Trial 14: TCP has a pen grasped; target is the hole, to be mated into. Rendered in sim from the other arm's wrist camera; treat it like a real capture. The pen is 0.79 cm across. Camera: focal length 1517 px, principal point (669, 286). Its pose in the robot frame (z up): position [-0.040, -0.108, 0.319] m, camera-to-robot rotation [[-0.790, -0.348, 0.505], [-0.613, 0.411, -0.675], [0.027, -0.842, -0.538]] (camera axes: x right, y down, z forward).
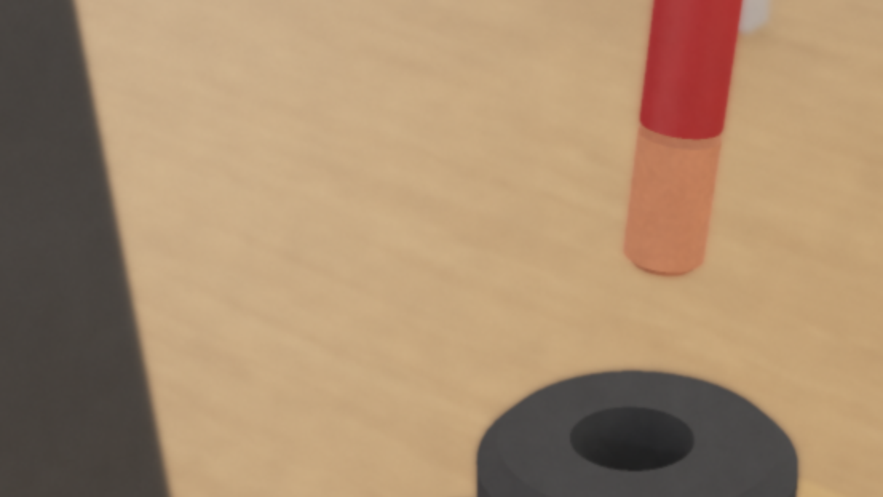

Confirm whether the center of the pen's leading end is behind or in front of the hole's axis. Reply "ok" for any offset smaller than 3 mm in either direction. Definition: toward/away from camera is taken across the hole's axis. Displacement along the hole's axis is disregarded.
ok
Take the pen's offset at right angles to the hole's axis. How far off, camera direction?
1 mm too far from the camera.
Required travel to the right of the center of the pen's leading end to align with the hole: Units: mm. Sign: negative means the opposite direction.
-2
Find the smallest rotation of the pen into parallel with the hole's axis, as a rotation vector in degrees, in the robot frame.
[-3, 4, 1]
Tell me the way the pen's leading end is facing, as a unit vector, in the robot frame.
[0.00, 0.16, -0.99]
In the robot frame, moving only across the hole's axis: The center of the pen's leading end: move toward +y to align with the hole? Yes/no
Yes
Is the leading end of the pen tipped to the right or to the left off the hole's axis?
Left
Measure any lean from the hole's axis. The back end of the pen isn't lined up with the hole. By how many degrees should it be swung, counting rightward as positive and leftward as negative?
-5°
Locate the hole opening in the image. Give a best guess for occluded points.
(632, 437)
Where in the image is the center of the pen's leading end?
(662, 263)
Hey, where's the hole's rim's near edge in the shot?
(630, 471)
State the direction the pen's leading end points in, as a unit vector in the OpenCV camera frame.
[-0.12, 0.90, 0.42]
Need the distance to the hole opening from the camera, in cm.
15.2 cm
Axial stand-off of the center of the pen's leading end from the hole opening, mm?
19 mm
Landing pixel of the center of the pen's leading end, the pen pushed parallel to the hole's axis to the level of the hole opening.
(656, 433)
